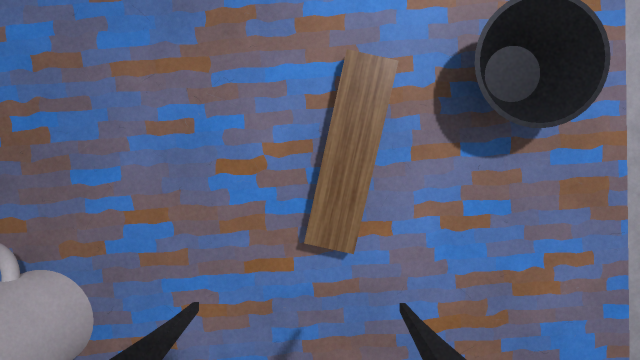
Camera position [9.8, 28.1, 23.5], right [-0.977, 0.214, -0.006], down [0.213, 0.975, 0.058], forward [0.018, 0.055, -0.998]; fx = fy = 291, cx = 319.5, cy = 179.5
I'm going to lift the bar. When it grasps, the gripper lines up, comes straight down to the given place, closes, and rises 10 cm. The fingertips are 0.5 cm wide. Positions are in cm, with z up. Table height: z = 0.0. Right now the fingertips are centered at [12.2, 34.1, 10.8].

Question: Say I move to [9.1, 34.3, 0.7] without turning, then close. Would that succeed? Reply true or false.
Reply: true
